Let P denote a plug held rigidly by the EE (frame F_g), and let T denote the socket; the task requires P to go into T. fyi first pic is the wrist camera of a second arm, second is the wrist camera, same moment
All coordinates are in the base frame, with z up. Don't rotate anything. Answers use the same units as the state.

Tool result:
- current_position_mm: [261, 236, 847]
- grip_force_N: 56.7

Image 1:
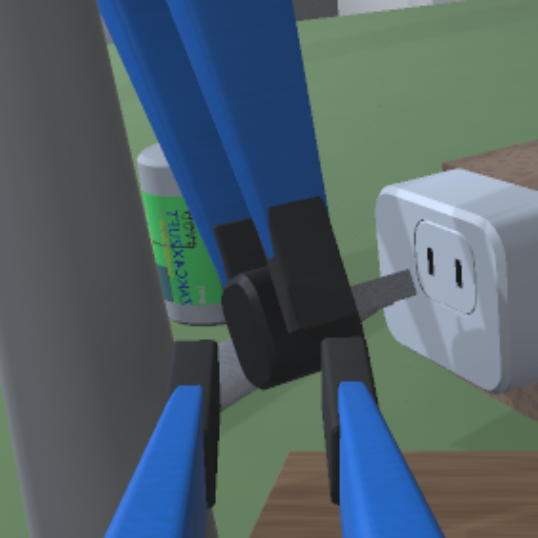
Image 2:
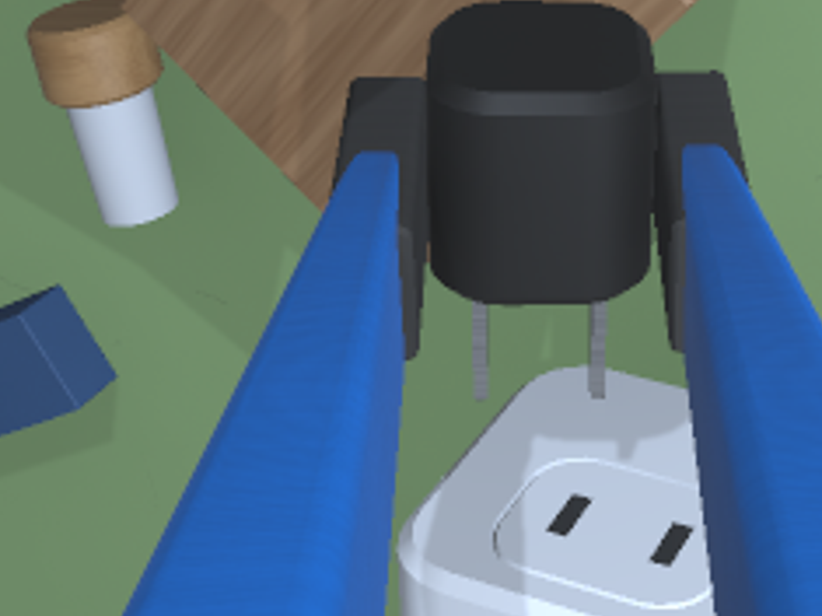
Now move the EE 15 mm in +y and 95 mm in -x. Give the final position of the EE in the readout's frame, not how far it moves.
[166, 251, 847]
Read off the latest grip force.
56.7 N
